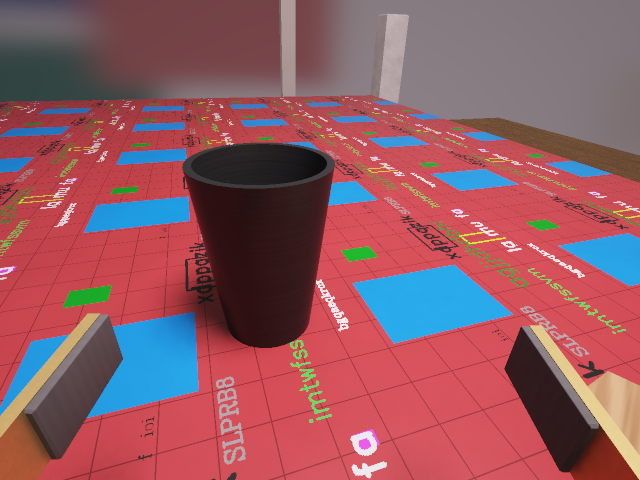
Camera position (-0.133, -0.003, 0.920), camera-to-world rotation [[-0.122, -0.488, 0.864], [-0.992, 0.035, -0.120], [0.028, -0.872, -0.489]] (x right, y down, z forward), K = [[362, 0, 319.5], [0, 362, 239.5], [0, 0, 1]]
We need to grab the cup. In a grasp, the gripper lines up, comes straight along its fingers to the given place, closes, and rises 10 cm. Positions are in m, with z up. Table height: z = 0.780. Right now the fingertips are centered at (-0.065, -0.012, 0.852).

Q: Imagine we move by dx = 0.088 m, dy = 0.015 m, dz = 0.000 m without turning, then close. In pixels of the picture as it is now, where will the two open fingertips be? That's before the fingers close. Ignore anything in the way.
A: (151, 201) and (370, 208)

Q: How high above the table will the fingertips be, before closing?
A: 0.072 m

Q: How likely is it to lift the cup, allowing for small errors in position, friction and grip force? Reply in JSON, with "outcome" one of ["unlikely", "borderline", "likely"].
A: {"outcome": "likely"}
